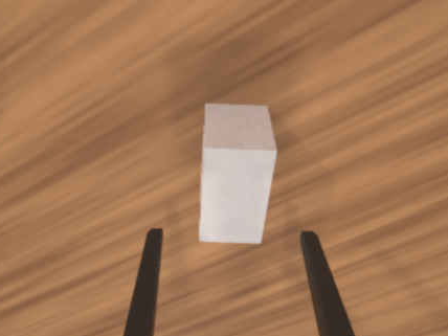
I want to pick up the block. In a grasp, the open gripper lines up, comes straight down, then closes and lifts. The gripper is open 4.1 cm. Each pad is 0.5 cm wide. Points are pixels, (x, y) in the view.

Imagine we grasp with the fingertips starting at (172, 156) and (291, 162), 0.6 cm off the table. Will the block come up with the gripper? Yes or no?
Yes
